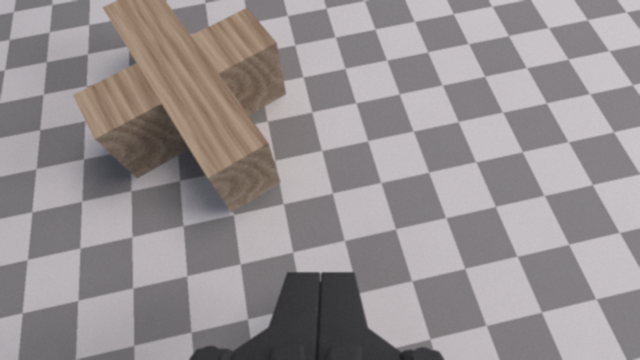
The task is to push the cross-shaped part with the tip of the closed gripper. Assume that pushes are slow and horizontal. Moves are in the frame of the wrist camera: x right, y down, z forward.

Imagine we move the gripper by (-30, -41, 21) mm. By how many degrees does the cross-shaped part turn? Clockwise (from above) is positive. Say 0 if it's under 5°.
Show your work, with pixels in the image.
The push goes from (321, 288) to (223, 138).
In the image, it goes mostly up.
The center of mass is at (191, 94). Projected to the push's height, it's at (183, 80).
The push's line passes through the center of mass.
Pushing up, through the center of mass, slides it with almost no turn.
Answer: 0

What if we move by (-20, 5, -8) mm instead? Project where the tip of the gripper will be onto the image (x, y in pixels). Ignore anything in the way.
(236, 317)

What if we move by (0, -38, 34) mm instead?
(320, 153)
